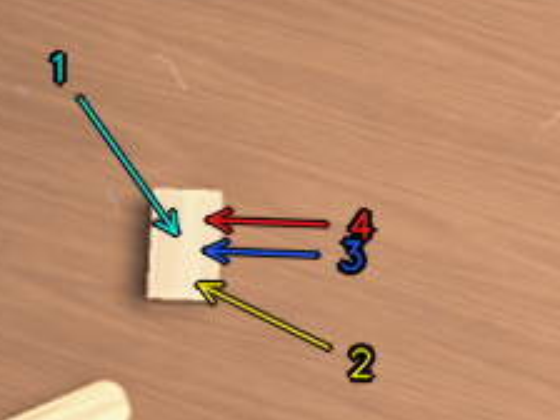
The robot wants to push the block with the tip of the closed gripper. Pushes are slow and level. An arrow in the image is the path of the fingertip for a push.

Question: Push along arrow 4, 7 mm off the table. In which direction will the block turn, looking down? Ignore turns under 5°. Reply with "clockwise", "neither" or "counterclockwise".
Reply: counterclockwise
